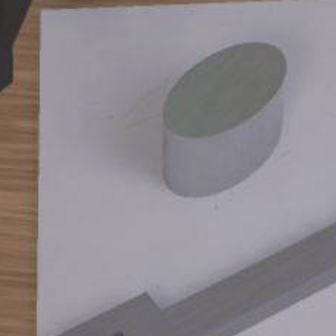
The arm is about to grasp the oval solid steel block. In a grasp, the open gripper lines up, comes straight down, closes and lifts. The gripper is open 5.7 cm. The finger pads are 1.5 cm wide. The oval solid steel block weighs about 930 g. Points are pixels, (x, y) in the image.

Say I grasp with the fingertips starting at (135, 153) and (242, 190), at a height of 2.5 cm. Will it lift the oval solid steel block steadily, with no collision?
No.
